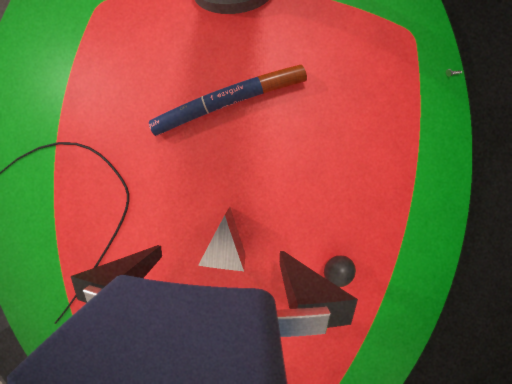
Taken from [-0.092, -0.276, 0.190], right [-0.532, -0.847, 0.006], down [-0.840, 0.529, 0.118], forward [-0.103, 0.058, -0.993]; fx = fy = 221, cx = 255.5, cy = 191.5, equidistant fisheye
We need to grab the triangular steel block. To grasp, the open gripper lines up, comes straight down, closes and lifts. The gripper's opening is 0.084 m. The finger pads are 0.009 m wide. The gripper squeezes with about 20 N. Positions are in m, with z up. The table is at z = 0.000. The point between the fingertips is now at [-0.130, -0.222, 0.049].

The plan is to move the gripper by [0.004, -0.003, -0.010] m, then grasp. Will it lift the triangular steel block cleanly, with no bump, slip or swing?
No

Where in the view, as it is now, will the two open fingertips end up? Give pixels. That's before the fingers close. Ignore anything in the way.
[166, 239] and [278, 244]

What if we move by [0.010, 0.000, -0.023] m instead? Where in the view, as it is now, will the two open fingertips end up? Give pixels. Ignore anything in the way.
[165, 230] and [269, 234]
